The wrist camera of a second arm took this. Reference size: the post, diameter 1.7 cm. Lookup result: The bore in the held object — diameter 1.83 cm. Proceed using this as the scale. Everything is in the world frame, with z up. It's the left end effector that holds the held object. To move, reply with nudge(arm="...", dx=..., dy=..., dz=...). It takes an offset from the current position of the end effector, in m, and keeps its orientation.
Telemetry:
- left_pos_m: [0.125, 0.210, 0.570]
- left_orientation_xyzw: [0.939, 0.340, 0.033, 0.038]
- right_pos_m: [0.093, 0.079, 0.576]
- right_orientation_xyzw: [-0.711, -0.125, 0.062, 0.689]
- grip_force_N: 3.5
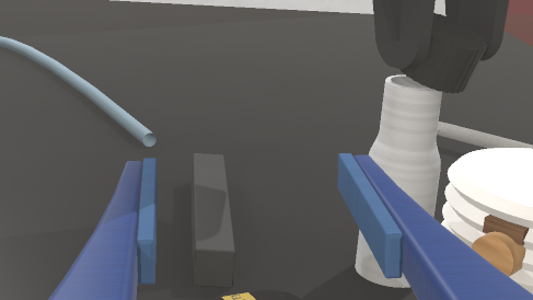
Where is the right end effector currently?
[0.093, 0.079, 0.576]

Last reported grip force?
3.5 N

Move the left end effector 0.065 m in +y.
nudge(arm="left", dx=0.000, dy=0.065, dz=0.000)
